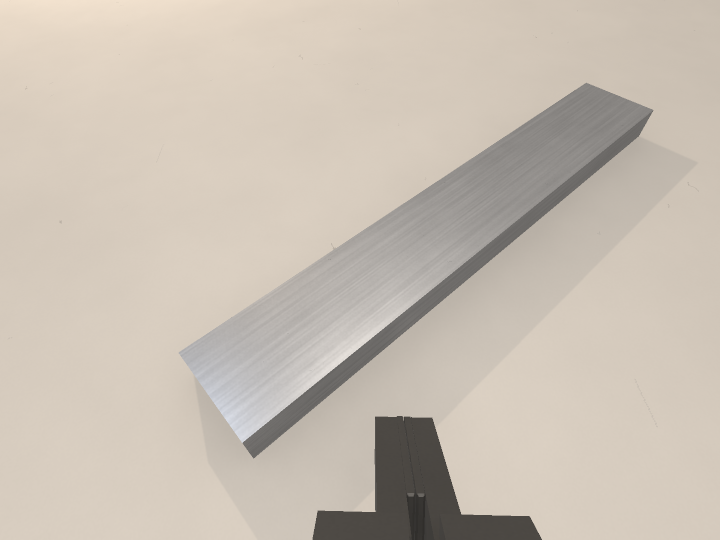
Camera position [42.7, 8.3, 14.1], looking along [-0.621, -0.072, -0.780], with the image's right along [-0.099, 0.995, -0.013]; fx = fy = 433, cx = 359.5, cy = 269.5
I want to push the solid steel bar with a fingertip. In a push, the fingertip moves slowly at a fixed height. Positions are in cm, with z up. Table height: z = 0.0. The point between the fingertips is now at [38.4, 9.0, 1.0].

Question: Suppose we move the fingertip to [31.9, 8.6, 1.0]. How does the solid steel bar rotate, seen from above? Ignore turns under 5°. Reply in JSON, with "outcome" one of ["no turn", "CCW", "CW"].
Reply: {"outcome": "CW"}
